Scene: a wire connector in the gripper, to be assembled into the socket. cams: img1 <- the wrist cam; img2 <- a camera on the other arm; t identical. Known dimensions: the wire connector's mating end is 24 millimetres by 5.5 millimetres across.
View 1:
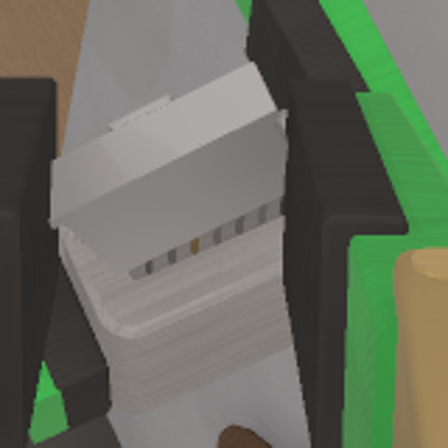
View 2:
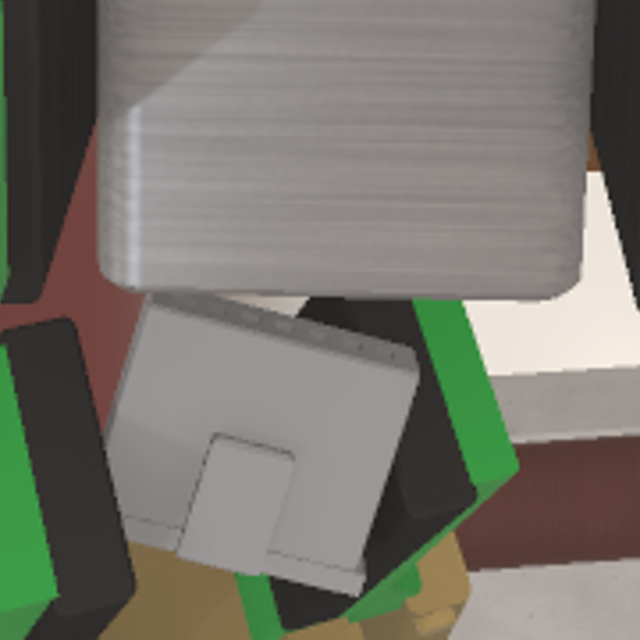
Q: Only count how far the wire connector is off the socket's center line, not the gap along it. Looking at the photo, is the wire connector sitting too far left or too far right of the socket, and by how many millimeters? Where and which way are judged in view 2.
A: Too far left, 2.5 mm

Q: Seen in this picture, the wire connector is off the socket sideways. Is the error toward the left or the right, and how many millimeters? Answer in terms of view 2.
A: Toward the left, 2.5 mm

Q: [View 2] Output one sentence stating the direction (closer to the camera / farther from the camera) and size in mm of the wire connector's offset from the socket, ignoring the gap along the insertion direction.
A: The wire connector is 1.3 mm farther from the camera.

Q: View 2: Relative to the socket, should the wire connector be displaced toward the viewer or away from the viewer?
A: Toward the viewer

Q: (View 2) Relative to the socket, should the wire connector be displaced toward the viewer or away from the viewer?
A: Toward the viewer

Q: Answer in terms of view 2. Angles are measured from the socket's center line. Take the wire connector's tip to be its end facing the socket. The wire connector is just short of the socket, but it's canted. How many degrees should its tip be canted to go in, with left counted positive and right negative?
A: +16°

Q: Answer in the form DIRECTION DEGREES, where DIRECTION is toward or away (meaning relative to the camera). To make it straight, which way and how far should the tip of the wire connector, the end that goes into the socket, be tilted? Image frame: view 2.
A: toward 5
